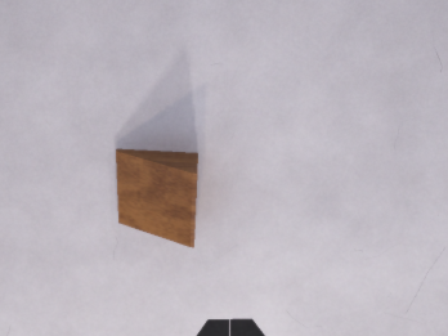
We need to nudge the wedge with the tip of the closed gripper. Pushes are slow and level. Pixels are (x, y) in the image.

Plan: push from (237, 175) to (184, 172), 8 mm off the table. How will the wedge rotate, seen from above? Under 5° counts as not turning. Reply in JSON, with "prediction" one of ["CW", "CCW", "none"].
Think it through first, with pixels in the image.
In the image, it goes mostly left.
The center of mass is at (166, 195).
The push's line passes above the center of mass.
Pushing left, above the center of mass, turns it counterclockwise.
Answer: {"prediction": "CCW"}
